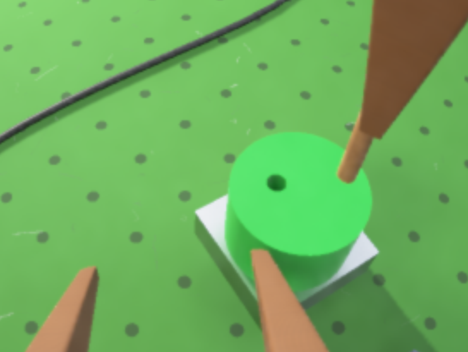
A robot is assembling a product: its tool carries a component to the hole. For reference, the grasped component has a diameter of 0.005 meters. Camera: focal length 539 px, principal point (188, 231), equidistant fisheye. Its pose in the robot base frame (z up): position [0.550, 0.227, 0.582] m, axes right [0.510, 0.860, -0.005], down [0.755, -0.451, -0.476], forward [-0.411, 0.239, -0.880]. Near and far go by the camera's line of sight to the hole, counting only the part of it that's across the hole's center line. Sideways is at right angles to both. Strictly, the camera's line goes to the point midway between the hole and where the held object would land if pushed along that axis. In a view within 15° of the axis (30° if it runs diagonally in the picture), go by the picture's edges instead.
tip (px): (346, 174)
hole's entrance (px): (276, 182)
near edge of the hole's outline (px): (273, 191)
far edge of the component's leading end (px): (348, 167)
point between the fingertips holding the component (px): (376, 119)
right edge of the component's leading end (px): (356, 178)
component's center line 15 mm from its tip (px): (362, 137)
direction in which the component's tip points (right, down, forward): [0.00, 0.48, 0.88]
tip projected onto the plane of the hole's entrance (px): (333, 206)
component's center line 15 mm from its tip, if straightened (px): (362, 137)
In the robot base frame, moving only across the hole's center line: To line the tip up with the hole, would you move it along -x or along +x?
-x
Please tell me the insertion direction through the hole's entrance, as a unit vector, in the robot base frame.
[0.00, 0.00, -1.00]
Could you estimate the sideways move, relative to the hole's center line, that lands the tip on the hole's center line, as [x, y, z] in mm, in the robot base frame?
[-14.1, -9.0, 0.0]
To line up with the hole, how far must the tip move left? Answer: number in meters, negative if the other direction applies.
0.0167
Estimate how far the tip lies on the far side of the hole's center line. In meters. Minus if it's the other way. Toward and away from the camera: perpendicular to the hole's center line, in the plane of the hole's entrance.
-0.0014
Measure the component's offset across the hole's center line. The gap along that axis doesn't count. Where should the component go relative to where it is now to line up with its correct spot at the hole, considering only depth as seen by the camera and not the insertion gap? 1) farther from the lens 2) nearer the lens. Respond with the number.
1
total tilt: 0°
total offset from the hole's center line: 0.0168 m
